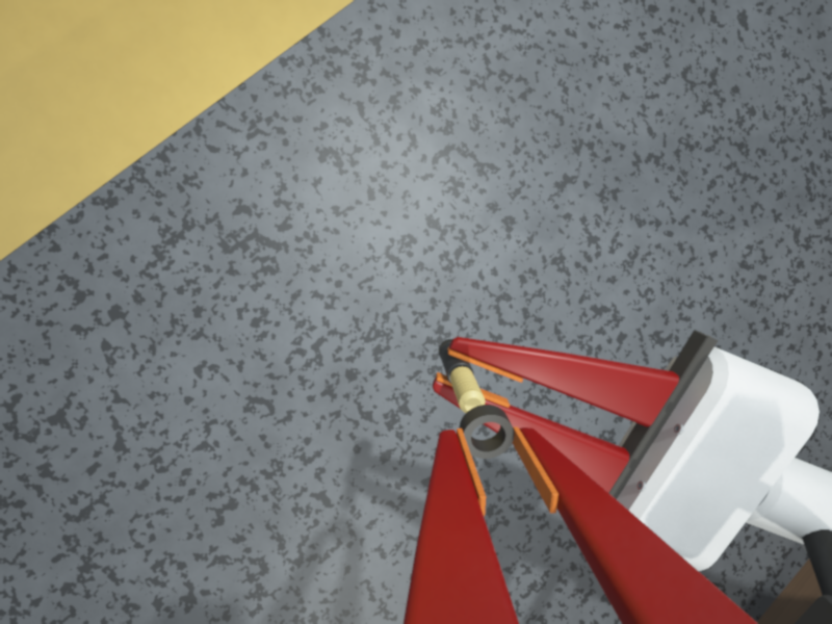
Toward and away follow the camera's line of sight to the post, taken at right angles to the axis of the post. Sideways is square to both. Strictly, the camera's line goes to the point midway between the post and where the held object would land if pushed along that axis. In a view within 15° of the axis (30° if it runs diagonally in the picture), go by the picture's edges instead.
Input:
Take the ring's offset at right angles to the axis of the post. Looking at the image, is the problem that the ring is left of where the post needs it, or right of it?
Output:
It's right of it.
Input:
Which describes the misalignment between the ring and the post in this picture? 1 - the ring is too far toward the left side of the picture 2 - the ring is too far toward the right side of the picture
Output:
2
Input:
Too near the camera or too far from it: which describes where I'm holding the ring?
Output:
Too far from it.
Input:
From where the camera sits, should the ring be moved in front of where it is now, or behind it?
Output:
in front
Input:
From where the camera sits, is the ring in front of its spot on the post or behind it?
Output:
behind
